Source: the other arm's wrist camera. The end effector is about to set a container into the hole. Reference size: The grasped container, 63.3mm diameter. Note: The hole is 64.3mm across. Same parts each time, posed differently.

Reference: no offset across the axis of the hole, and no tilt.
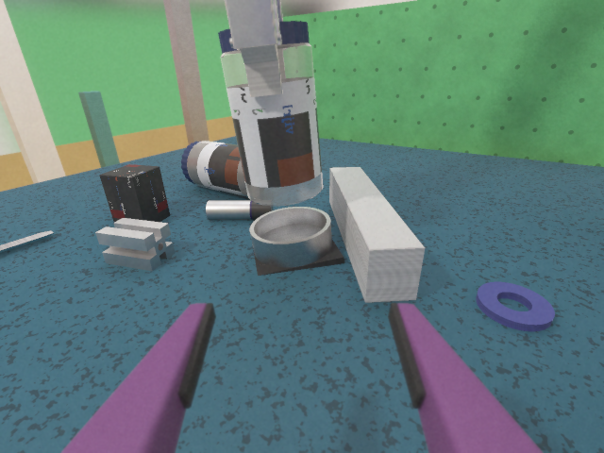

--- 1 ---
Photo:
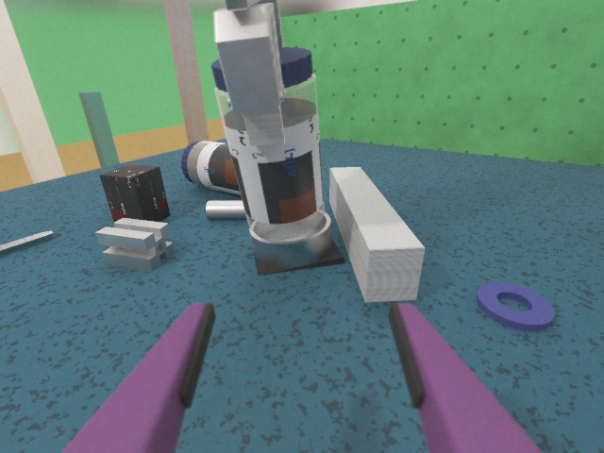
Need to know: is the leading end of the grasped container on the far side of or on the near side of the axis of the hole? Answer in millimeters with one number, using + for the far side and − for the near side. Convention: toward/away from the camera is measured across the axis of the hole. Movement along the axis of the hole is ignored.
-14

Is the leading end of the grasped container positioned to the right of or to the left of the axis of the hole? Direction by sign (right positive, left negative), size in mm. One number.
-2

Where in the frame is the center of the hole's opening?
(290, 223)

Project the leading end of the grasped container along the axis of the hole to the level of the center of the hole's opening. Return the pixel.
(288, 231)

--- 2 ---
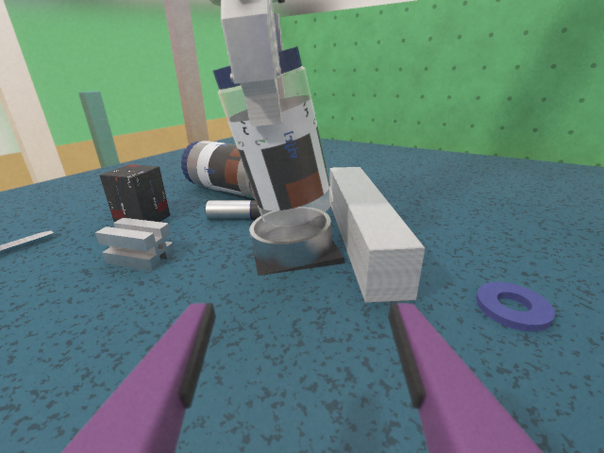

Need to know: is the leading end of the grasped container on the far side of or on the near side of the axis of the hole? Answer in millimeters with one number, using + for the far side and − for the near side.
-1

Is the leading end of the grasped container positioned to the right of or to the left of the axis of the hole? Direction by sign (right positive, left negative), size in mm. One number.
8

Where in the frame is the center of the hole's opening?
(290, 223)

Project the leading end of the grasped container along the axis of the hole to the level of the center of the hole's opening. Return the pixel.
(299, 222)
